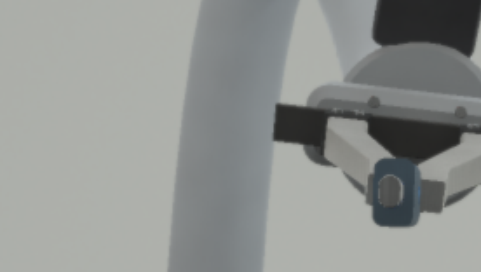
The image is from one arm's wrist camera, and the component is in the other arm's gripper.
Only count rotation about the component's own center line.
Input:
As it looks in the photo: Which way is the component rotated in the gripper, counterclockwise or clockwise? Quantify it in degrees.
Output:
counterclockwise, 5°

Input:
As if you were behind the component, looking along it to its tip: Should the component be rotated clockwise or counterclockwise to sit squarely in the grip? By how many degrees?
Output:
counterclockwise, 5°
